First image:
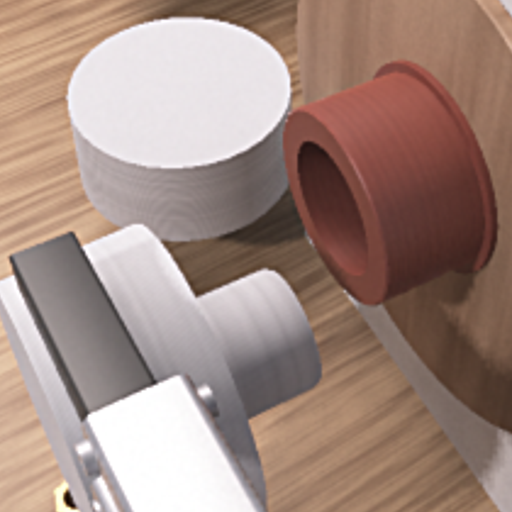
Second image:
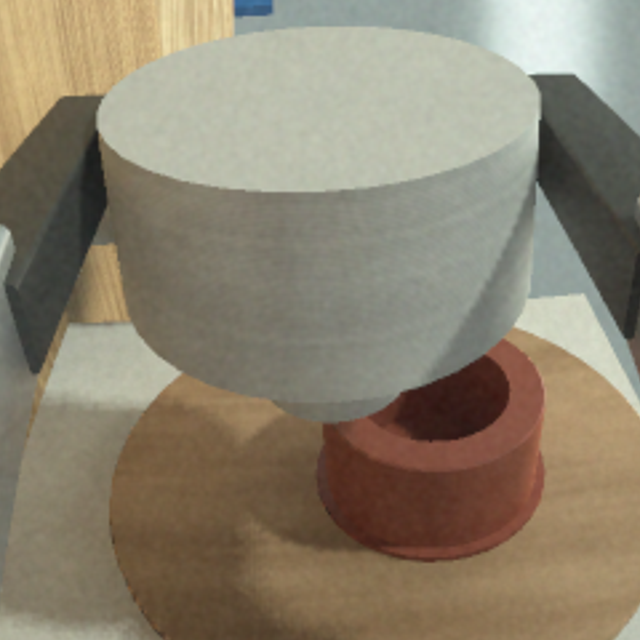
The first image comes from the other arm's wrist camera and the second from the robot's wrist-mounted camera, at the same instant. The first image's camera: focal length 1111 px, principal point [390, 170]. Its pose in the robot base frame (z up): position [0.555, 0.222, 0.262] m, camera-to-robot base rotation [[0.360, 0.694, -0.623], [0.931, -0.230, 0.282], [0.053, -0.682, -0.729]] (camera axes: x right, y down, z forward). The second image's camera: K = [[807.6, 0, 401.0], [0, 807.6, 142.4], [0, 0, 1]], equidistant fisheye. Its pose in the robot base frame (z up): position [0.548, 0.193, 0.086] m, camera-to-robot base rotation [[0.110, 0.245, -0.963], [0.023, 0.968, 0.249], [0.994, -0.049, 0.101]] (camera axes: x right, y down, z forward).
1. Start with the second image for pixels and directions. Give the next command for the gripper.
Move the held part 16.5 mm to the right and 10.7 mm away from the viewer. Then push it straight in.
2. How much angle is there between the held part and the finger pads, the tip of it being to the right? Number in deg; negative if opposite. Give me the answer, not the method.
0
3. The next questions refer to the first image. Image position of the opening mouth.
[331, 208]
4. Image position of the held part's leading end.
[292, 326]
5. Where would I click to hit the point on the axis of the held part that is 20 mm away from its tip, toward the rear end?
[195, 370]
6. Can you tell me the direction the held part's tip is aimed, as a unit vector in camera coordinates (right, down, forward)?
[0.85, -0.35, 0.39]
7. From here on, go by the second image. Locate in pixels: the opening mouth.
[433, 387]
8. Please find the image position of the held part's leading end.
[333, 371]
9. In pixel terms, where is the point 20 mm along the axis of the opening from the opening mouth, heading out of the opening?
[435, 296]
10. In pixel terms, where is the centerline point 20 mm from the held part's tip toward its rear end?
[326, 264]
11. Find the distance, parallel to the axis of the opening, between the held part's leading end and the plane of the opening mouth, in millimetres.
13.4 mm
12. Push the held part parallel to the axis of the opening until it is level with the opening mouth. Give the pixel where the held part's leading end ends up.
[337, 431]
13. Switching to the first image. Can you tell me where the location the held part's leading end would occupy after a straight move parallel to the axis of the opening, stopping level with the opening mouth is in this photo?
[353, 298]
